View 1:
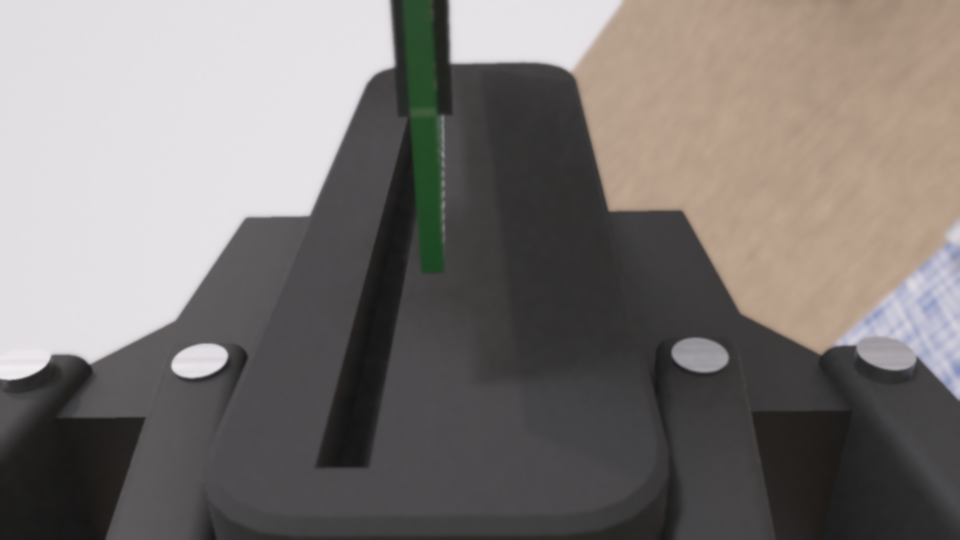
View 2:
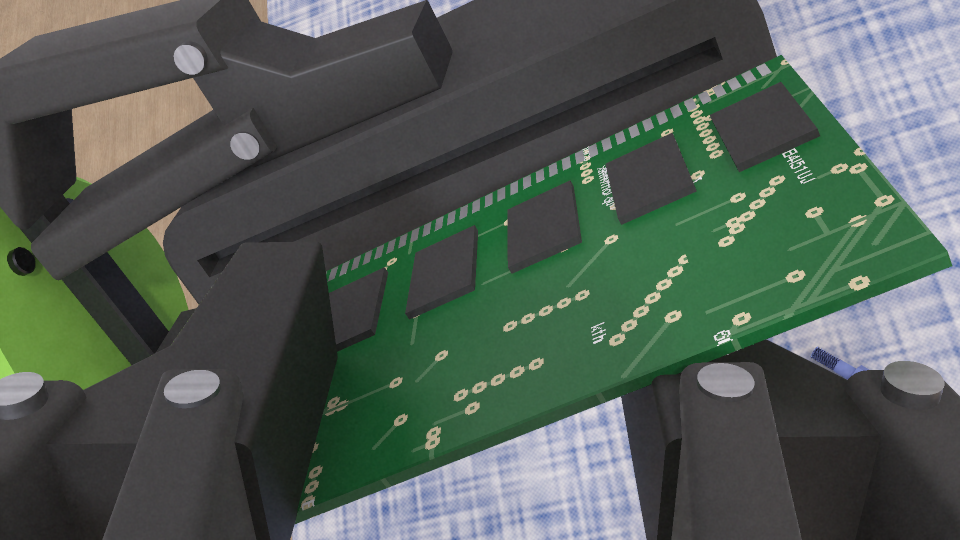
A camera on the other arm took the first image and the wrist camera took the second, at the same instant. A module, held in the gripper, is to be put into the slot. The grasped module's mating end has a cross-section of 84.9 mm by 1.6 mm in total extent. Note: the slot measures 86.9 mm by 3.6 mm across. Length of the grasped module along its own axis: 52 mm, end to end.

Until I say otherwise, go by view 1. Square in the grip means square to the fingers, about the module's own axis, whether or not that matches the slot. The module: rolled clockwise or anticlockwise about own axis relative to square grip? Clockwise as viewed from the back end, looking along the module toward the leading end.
Anticlockwise
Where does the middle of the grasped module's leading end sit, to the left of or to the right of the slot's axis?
Right
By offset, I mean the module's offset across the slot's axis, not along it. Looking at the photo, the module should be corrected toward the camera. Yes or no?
Yes
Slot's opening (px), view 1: (403, 194)
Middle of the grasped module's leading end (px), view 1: (436, 85)
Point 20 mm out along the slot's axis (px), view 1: (389, 4)
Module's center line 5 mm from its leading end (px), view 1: (434, 39)
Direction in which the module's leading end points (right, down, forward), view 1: [0.03, 0.88, 0.48]
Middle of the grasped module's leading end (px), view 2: (494, 196)
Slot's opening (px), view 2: (441, 166)
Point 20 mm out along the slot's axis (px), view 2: (432, 229)
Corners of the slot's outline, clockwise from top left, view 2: (198, 259), (713, 37), (721, 60), (210, 277)
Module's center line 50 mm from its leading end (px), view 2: (489, 429)
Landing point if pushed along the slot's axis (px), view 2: (495, 168)
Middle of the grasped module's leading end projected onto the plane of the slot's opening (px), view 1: (440, 168)
